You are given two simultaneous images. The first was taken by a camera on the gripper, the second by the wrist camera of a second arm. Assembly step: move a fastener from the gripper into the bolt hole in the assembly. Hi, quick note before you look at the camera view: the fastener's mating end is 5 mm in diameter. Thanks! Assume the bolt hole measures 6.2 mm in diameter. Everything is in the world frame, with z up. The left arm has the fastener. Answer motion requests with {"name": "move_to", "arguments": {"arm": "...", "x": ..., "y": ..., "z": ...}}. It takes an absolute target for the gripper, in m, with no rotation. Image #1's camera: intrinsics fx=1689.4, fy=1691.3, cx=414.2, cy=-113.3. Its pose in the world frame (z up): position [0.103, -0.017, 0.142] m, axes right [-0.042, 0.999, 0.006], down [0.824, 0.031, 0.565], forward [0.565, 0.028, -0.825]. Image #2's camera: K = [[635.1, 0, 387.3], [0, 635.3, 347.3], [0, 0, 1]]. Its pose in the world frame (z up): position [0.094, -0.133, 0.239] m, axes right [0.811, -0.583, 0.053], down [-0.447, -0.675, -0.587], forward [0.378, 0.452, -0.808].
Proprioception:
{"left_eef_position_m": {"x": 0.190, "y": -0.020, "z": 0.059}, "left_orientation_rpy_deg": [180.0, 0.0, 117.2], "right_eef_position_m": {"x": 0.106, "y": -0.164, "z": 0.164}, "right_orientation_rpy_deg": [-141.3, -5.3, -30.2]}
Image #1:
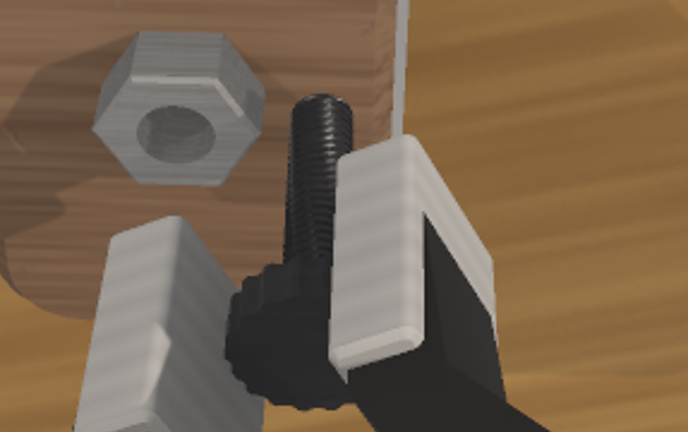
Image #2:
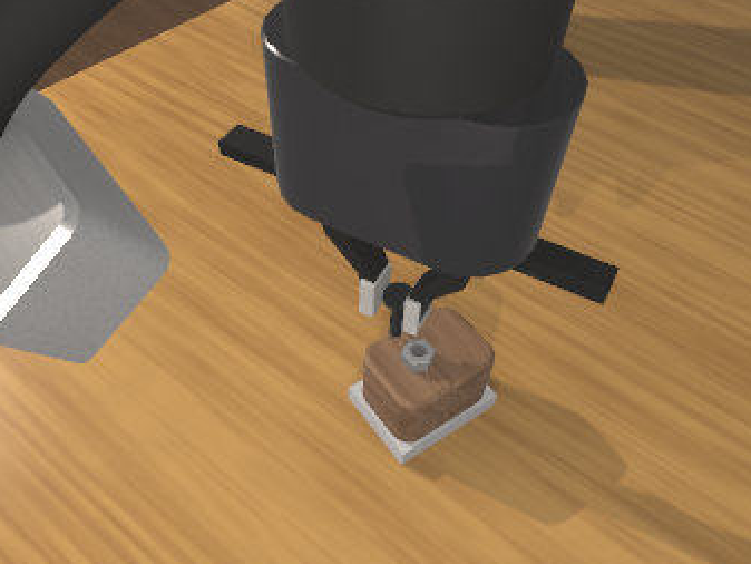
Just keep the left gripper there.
{"name": "move_to", "arguments": {"arm": "left", "x": 0.190, "y": -0.020, "z": 0.059}}

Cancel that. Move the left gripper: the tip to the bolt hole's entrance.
{"name": "move_to", "arguments": {"arm": "left", "x": 0.193, "y": -0.031, "z": 0.059}}

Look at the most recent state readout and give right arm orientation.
[-141.3, -5.3, -30.2]
